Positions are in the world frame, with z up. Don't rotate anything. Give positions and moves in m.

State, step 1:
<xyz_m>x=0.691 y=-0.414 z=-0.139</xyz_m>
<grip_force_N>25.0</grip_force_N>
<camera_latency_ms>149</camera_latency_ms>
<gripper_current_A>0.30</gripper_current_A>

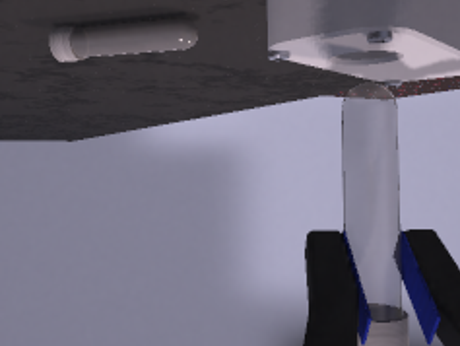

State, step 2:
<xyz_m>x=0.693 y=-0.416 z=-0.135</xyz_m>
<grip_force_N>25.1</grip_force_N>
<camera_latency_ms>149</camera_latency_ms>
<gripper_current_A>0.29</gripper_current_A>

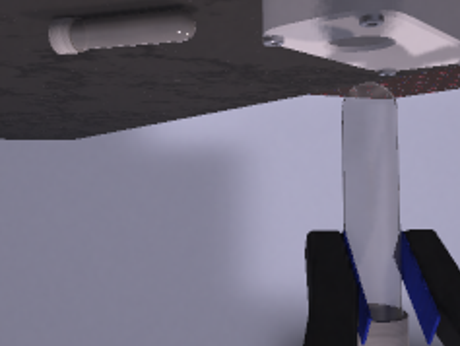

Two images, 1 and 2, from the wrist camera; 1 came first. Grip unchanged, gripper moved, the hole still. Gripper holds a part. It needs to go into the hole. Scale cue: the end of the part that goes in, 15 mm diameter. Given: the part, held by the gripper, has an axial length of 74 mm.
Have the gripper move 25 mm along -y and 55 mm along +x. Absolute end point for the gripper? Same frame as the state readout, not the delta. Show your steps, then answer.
Now at x=0.693 y=-0.416 z=-0.135
Move by x=0.055 y=-0.025 z=0.000
x: 0.693 + 0.055 = 0.748
y: -0.416 - 0.025 = -0.441
z: -0.135 + 0.000 = -0.135
=> x=0.748 y=-0.441 z=-0.135
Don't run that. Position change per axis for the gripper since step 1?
x=0.002 y=-0.002 z=0.004
